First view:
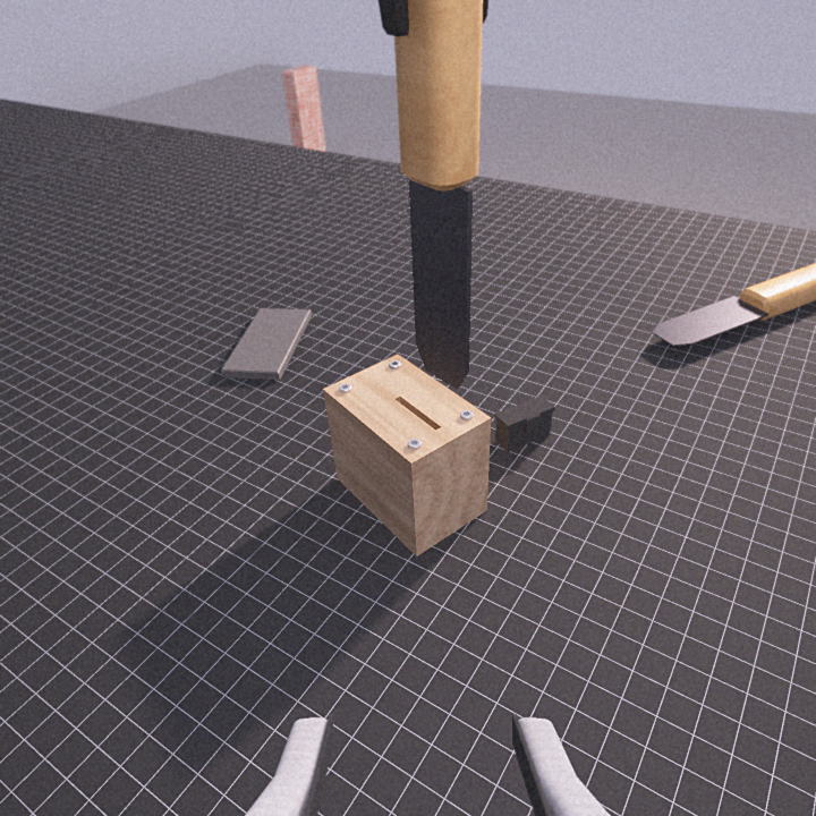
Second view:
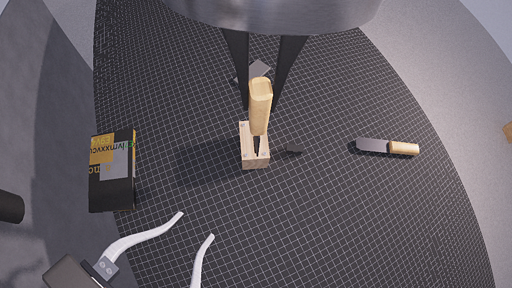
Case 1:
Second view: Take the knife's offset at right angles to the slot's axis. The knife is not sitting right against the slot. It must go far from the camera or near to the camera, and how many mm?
Far from the camera, by 13.6 mm.
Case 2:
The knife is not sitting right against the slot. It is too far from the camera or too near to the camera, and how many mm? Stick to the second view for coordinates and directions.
Too near to the camera, by 13.6 mm.
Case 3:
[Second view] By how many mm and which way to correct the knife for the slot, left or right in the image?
1.7 mm left
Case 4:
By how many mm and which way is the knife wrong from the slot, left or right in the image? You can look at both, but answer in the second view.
1.7 mm right
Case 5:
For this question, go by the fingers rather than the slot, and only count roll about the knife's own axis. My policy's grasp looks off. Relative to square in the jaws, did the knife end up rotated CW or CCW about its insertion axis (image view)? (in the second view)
CCW
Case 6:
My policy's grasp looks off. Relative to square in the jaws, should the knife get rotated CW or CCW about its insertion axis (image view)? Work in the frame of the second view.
CW
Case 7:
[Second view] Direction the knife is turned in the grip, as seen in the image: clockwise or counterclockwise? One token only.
counterclockwise
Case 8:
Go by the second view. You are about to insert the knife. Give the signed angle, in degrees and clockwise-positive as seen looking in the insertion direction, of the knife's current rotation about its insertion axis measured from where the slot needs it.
-3°
